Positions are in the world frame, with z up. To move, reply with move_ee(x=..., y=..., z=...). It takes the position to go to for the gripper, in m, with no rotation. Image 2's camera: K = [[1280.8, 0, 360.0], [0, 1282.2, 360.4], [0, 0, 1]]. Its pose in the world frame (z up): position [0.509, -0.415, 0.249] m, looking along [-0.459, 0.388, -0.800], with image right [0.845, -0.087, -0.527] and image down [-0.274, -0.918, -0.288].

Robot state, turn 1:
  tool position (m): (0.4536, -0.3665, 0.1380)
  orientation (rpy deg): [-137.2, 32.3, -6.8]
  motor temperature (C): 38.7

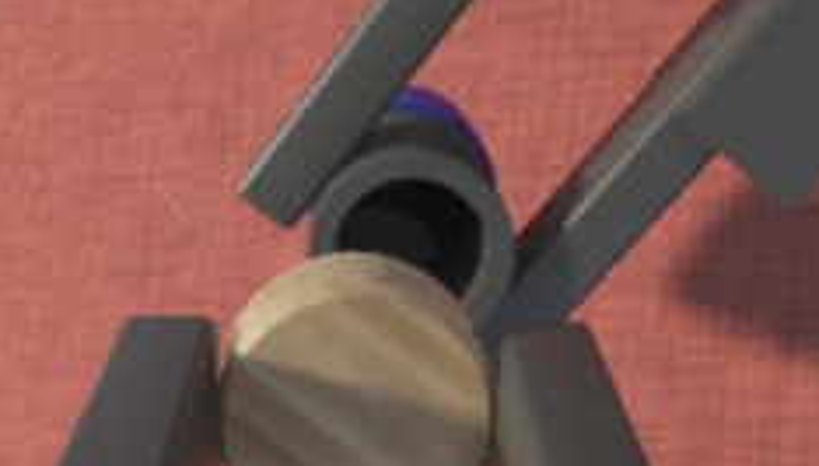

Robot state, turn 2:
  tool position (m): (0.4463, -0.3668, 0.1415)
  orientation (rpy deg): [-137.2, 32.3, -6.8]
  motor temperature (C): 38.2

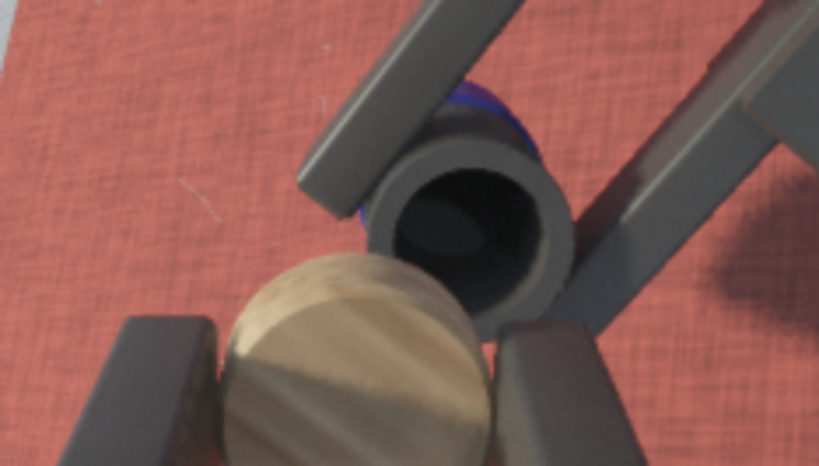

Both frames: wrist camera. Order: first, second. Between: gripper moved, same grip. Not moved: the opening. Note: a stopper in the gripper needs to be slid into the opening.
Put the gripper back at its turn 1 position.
move_ee(x=0.4536, y=-0.3665, z=0.1380)
